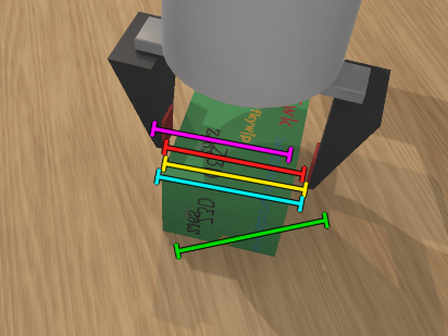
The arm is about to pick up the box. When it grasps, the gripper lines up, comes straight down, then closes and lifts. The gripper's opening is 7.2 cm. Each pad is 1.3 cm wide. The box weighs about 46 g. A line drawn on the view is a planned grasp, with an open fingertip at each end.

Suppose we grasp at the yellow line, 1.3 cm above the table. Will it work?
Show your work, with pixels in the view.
Open fingertips: [164, 163] and [304, 189]
Way in: clear.
The fingers overlap it by 2.9 cm from their tips.
Width at the pads: 5.6 cm
Once gripped, the pads press on it head-on.
Weight: about 46 g
Center of mass: [238, 158], 0.6 cm horizontally from the middle of where it's gripped
The pads can hold that.
Answer: Yes.
